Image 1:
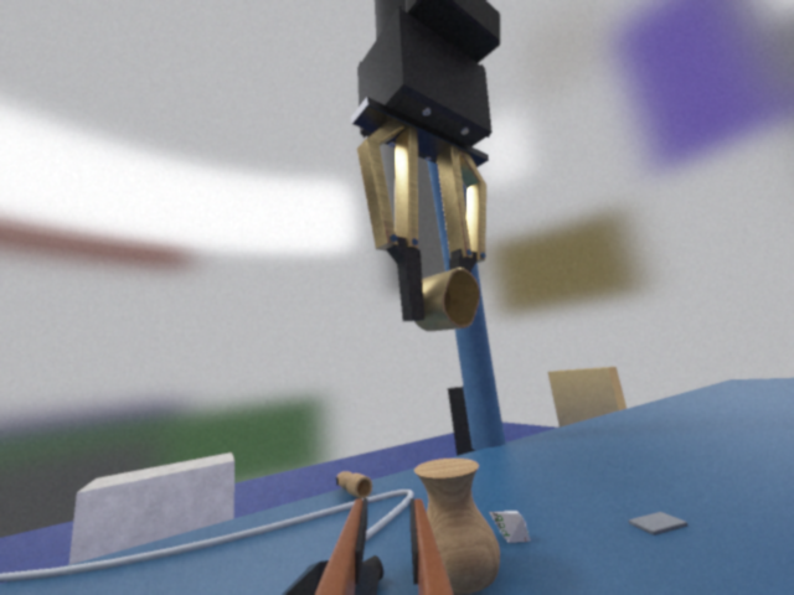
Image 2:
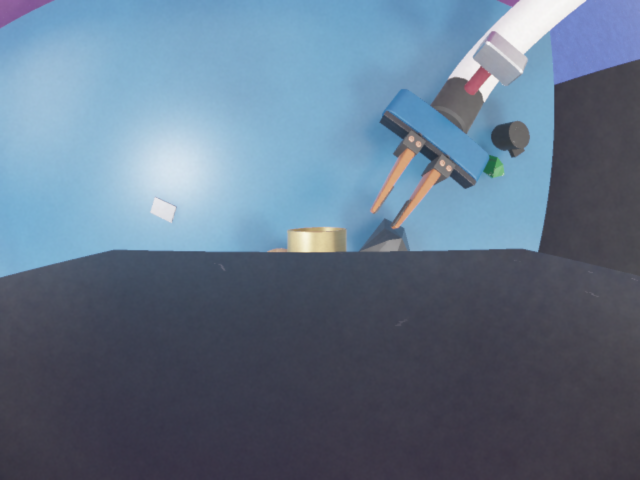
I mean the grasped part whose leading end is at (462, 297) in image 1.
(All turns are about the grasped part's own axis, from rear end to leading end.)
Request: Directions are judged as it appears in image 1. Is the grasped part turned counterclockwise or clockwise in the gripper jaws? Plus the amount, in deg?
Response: 31° clockwise

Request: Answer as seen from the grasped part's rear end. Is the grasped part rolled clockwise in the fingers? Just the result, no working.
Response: no

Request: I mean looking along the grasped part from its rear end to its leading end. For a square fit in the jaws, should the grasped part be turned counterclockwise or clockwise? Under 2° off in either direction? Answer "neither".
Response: clockwise
